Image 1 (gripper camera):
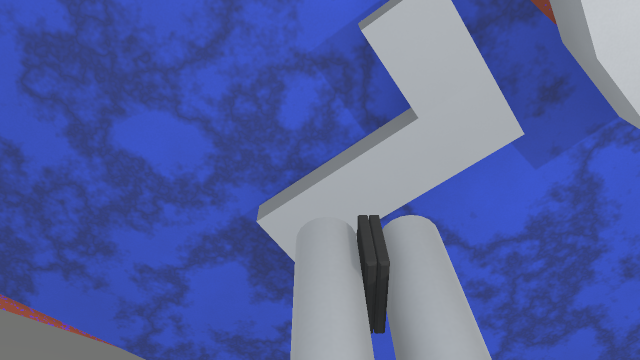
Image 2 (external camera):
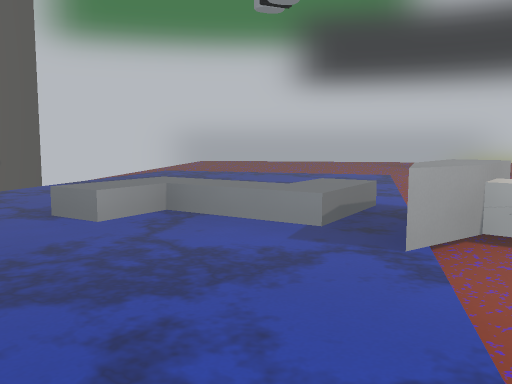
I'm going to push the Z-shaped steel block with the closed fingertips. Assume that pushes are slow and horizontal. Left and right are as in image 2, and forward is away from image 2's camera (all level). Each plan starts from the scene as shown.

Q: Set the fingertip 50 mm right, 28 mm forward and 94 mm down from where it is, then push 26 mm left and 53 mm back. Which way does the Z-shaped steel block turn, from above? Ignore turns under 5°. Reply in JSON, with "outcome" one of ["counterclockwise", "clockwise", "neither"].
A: {"outcome": "clockwise"}

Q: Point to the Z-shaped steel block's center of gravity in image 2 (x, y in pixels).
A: (227, 196)

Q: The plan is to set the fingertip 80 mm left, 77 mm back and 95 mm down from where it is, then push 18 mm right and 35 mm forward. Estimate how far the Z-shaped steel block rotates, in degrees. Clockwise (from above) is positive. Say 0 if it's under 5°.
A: 15

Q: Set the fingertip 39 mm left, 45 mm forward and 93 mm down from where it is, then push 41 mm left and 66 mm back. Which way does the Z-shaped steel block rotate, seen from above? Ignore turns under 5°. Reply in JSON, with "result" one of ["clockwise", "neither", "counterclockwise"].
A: {"result": "counterclockwise"}
